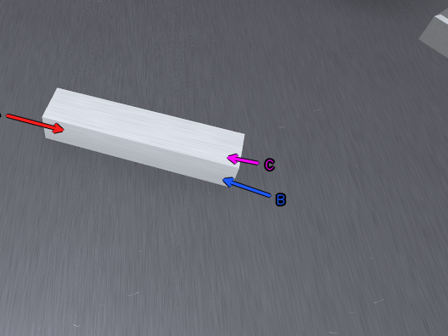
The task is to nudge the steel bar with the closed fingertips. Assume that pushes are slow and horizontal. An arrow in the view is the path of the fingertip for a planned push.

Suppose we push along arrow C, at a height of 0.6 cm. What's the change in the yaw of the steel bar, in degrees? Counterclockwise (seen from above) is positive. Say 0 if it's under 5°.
0
